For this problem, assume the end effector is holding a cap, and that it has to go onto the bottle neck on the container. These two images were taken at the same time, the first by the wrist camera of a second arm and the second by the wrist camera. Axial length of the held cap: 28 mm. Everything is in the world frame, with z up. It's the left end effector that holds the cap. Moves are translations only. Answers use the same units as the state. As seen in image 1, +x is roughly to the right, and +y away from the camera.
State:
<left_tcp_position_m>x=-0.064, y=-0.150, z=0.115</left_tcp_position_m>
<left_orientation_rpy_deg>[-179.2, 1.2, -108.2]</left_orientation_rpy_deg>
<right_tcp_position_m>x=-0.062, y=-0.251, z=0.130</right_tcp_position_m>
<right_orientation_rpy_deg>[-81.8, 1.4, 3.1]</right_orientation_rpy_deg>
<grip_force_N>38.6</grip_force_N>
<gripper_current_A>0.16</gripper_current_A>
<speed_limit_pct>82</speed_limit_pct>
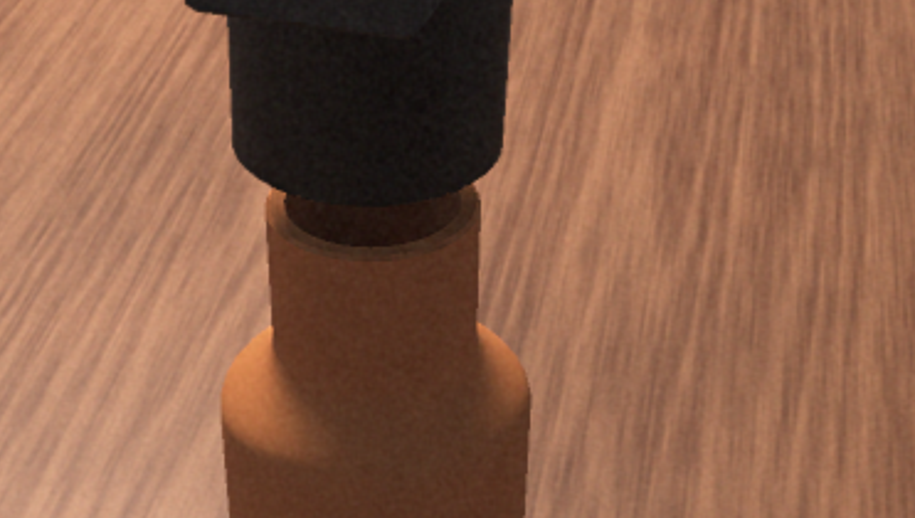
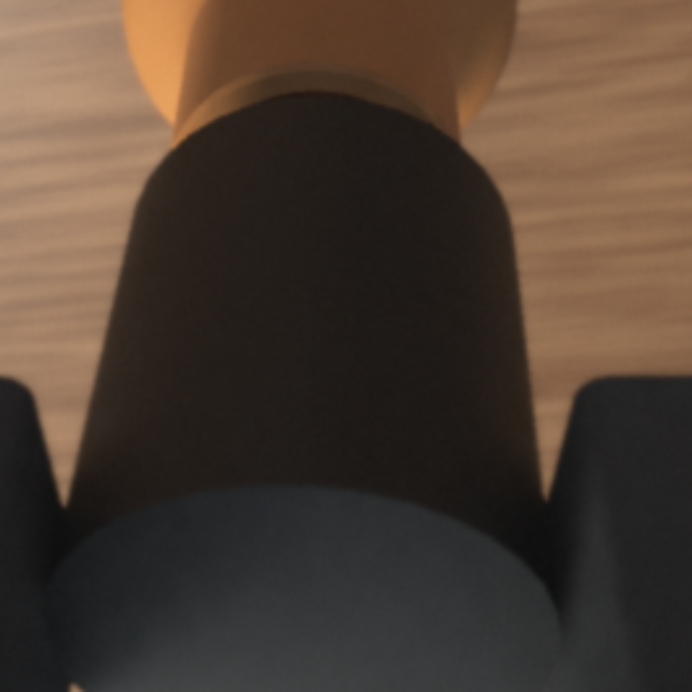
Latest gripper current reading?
0.16 A
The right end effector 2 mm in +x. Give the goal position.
x=-0.060, y=-0.251, z=0.130
